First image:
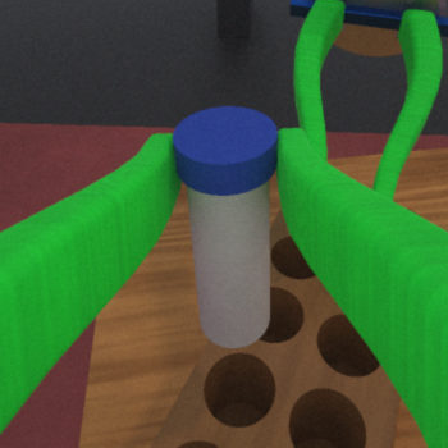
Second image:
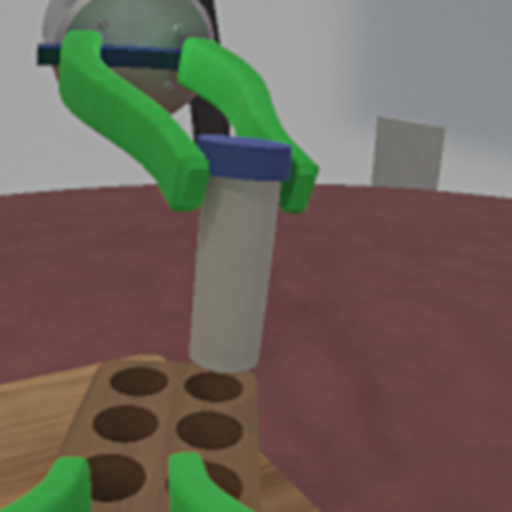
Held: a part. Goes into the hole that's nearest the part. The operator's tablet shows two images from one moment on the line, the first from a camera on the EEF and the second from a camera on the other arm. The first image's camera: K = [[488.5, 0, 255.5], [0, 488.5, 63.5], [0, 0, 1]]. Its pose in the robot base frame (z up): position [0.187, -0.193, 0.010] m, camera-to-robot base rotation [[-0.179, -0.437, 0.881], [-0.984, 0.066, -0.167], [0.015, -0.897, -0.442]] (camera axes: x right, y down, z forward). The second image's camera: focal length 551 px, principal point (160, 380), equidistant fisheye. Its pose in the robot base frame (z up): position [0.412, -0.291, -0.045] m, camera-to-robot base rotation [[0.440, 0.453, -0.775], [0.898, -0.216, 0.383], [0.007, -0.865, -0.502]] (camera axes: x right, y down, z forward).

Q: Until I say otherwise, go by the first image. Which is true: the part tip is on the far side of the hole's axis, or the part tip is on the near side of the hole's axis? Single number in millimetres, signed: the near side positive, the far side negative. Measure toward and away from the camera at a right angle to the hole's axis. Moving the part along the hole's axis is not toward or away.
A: -3.8

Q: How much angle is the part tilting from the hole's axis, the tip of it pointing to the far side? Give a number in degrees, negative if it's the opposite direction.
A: -1.1

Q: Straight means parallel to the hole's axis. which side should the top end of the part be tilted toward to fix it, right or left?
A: right

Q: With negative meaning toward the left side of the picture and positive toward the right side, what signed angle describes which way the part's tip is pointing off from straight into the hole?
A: +1.9°
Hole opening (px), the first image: (239, 387)
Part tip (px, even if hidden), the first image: (235, 316)
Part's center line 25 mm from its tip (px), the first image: (231, 256)
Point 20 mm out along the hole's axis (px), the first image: (239, 348)
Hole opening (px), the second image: (209, 429)
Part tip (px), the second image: (223, 358)
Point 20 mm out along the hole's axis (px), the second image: (213, 378)
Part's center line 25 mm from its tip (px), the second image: (231, 282)
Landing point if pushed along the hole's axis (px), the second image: (217, 435)
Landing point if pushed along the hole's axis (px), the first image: (235, 375)
